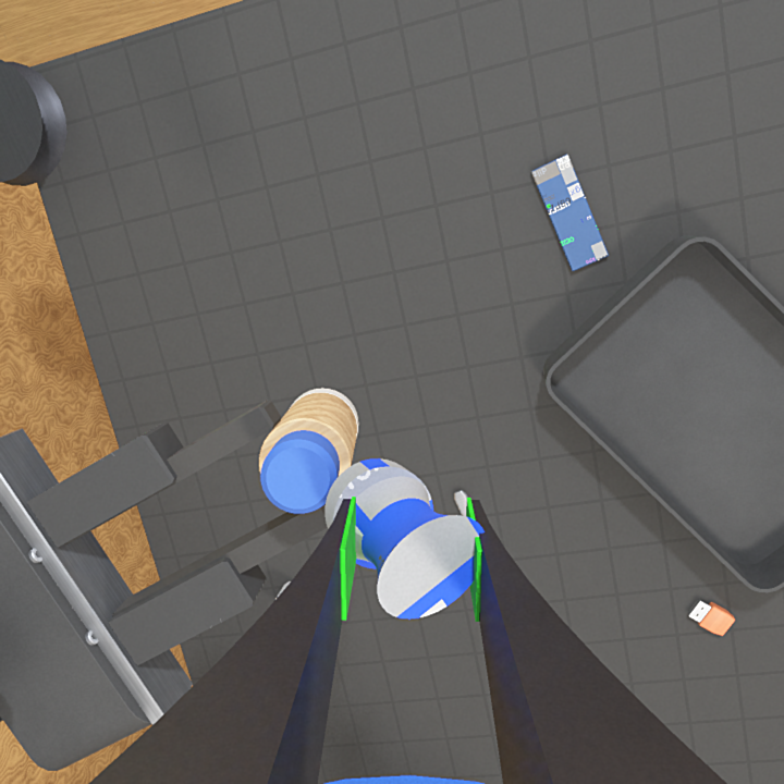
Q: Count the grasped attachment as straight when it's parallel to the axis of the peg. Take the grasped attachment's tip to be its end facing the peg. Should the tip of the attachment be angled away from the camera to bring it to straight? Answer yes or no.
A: no

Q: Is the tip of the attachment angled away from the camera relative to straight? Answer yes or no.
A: yes

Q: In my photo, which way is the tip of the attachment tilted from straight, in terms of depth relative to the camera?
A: Away from the camera

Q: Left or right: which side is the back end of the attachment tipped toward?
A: Right

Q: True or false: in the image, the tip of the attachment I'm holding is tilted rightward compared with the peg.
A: False

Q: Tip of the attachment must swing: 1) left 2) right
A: 2

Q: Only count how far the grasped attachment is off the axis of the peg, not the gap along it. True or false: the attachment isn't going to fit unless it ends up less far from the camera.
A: True

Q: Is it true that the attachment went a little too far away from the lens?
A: Yes

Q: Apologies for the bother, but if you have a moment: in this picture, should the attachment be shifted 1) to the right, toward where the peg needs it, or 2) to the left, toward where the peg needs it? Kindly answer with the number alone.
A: 2
